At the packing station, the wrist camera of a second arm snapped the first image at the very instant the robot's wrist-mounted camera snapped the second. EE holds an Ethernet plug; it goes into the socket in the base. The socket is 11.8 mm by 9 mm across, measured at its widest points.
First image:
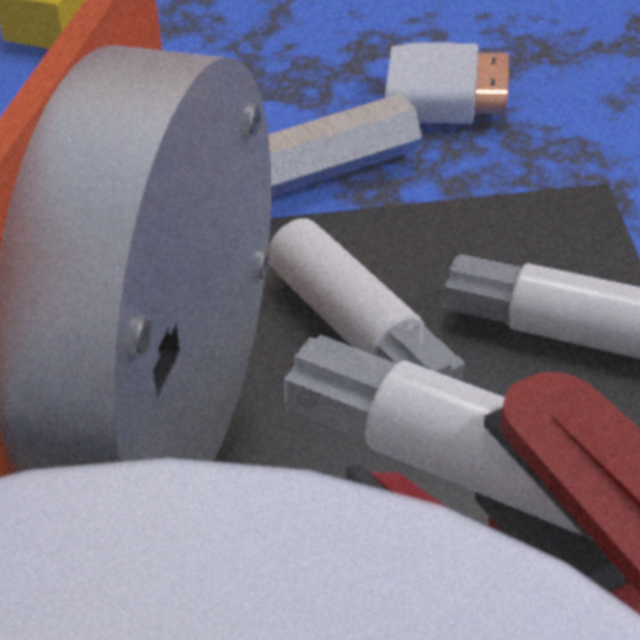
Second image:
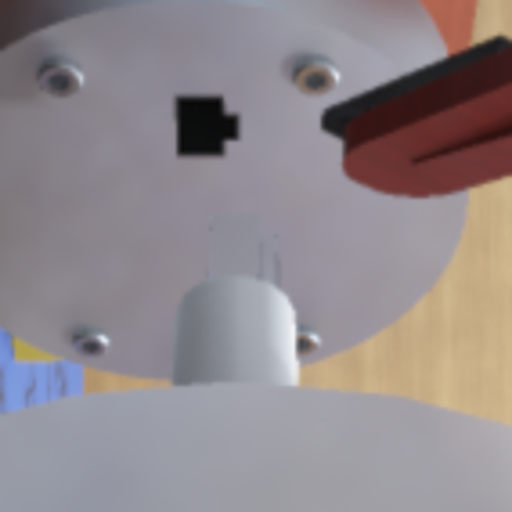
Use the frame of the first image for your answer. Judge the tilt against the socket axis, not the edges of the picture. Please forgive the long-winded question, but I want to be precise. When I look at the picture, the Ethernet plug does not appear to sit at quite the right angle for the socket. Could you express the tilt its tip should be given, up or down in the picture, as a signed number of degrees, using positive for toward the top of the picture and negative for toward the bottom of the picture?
-10.4°
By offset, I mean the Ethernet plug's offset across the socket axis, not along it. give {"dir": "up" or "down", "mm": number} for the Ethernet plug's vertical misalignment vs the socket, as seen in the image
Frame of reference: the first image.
{"dir": "up", "mm": 2}
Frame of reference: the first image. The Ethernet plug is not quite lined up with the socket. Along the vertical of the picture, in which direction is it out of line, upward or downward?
Upward
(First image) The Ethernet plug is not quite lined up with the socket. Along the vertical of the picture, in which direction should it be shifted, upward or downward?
Downward
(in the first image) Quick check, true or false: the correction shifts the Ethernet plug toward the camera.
False
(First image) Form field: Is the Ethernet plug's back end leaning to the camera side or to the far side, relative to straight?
The back end leans 9.0° to the camera side.
